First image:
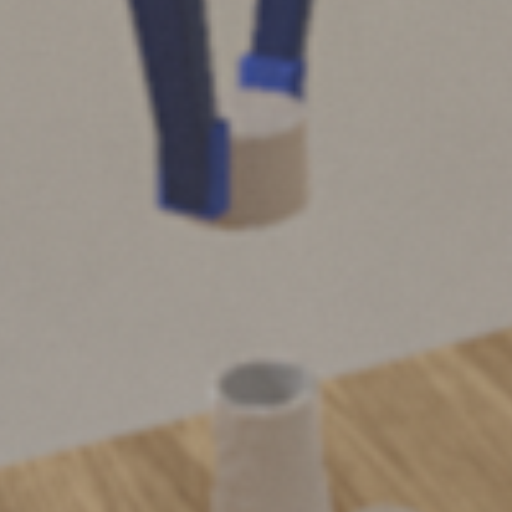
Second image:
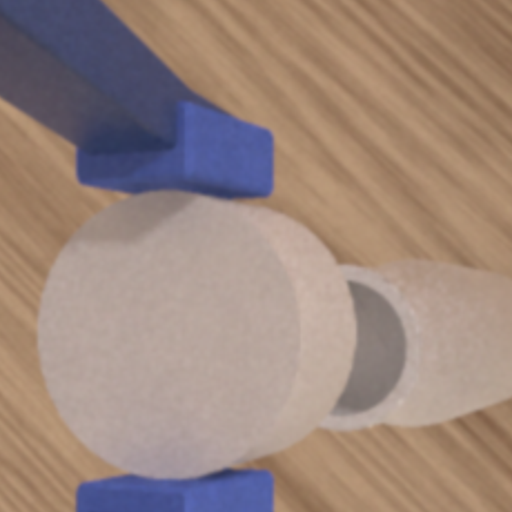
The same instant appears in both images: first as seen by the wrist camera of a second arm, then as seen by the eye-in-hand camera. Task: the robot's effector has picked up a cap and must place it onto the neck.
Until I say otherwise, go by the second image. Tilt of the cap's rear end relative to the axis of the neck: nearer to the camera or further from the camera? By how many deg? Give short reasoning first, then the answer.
If it were straight, the cap would be seen about 21° from end-on
It's seen about 22° from end-on
Its rear end leans 22 - 21 = 1° further from the camera, so its leading end points nearer to the camera
Answer: 1° further
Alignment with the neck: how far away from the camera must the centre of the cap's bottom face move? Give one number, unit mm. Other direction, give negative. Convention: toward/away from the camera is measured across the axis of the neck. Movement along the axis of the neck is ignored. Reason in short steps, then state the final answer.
The second image: leading end at [234, 331], neck at [340, 348]
The first image: leading end at [239, 200], neck at [263, 383]
Let g be the gap along the axis, d the offset away from the second image's camera, and s the offset downward in the second image
s ≈ -2.7 mm
In the second image it looks 11.6 mm out along the axis: 0.29 g + 0.96 d + 0.02 s = 11.6
In the first image it looks 37.0 mm out along the axis: 0.85 g - 0.22 d + 0.49 s = 37.0
Solving: g = 44.7 mm, d = -1.4 mm
Answer: 1.4
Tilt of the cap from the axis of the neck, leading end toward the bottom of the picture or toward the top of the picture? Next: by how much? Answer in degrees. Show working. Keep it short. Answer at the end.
Leading end at [234, 331]
10 mm back along its center line: [198, 333]
If it were straight, that would be at [199, 332]
The difference has a component of 1.0 px toward the bottom of the picture
At about 9.59 px/mm, that's 1.0 / 9.59 = 0.1 mm
Its rear end leans asin(0.1 / 10) = 1° that way, so its leading end points toward the top of the picture
Answer: 1° up
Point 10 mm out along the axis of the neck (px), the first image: [261, 343]
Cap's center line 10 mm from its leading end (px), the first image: [237, 154]
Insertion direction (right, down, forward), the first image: [0.10, 0.89, 0.44]
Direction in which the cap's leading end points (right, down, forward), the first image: [0.08, 0.89, 0.44]
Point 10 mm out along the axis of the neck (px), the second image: [319, 349]
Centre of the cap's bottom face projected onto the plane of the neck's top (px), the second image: [347, 328]
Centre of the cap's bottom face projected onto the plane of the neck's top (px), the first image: [253, 388]
